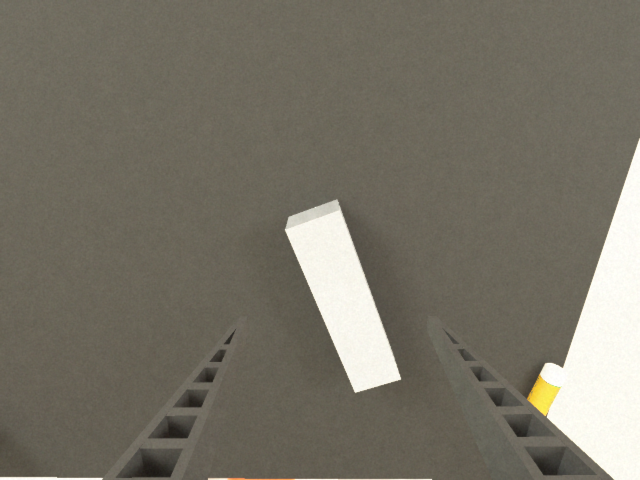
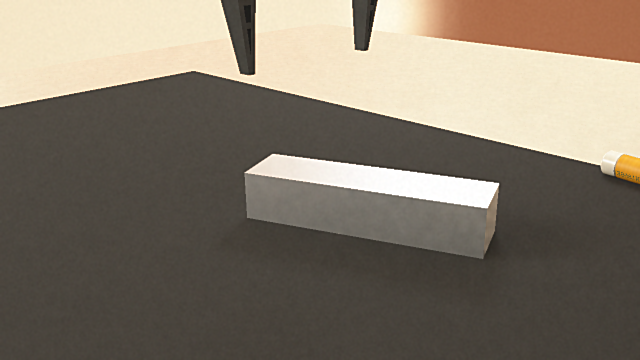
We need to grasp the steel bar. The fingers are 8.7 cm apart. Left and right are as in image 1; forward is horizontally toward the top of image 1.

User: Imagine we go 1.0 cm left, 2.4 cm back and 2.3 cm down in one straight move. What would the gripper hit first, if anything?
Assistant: Nothing
